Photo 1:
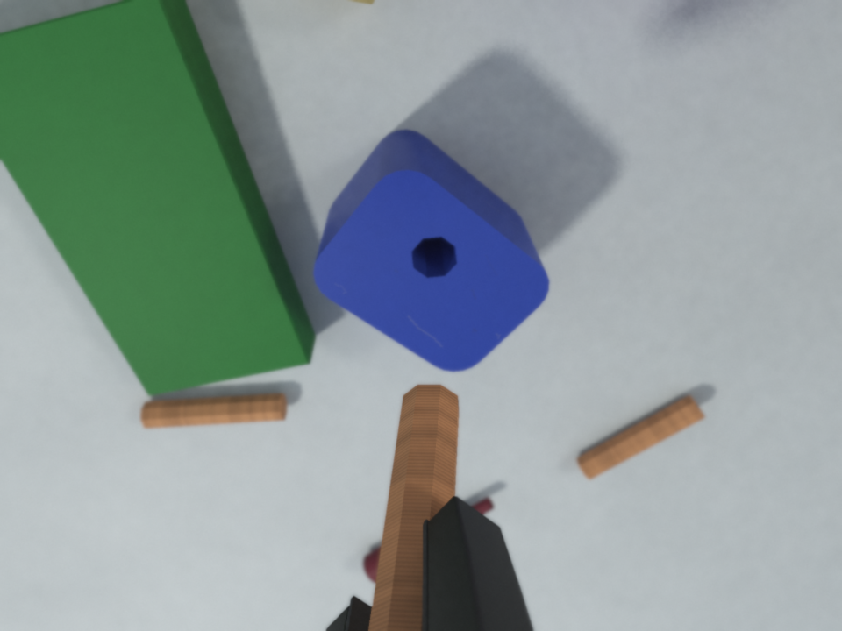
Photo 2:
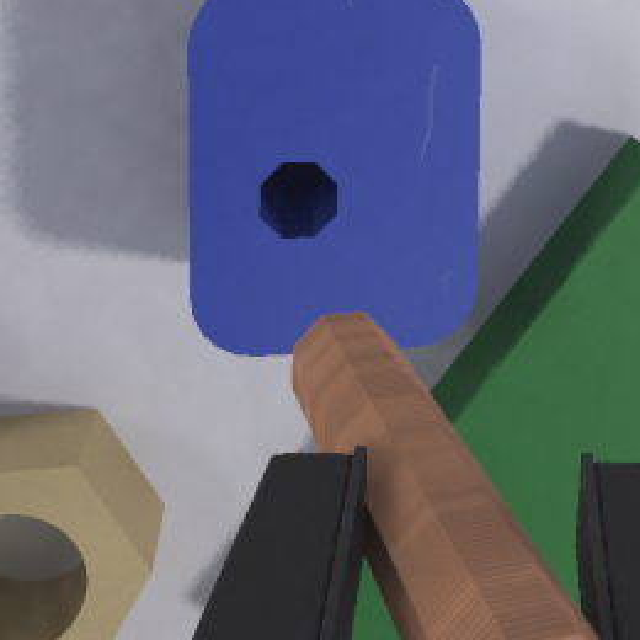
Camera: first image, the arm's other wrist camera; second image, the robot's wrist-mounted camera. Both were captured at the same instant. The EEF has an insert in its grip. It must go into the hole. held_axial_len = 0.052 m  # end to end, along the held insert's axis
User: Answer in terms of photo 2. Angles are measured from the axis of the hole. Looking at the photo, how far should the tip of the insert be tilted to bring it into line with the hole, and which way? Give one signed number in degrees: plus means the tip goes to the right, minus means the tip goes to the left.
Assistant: 10°

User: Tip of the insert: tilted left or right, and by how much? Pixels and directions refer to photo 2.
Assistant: Left by 10°

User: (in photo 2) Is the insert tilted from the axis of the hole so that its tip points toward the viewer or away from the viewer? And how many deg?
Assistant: toward, 1 degree

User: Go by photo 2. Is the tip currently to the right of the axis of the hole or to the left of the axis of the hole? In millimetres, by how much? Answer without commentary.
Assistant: right, 3.4 mm

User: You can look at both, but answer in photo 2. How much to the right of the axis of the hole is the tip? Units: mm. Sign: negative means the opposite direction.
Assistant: 3.4
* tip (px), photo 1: x=431, y=401
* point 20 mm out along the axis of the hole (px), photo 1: x=438, y=297
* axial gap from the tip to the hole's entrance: 53.8 mm
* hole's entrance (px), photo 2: x=298, y=200
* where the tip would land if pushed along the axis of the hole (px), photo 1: x=421, y=264
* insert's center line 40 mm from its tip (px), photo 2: x=476, y=604
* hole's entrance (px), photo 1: x=434, y=257

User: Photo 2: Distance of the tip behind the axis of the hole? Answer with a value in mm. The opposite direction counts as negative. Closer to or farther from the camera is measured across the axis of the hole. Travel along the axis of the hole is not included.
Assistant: 1.6

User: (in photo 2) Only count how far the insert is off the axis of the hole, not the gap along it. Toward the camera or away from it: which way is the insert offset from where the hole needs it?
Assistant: Away
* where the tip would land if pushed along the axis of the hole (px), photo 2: x=323, y=208
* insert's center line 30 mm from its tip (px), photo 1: x=416, y=562
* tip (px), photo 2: x=340, y=359
